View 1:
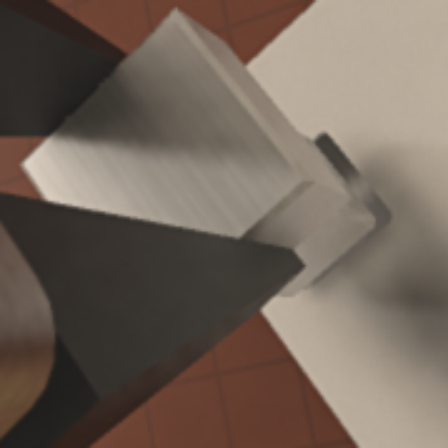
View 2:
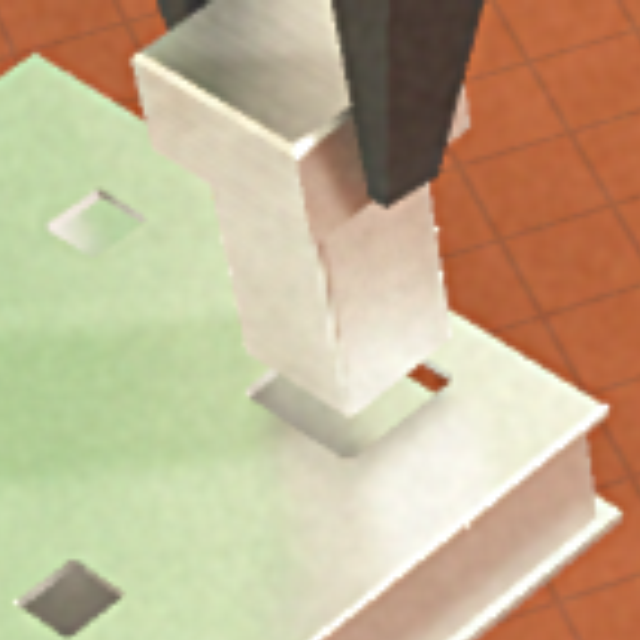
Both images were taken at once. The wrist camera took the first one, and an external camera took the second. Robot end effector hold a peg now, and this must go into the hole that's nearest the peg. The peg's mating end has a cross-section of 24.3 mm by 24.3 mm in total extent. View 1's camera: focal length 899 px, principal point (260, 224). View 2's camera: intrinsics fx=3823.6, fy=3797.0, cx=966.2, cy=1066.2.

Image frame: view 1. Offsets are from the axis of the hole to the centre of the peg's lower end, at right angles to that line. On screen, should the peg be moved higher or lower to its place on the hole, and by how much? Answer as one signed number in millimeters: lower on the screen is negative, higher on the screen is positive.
+2 mm
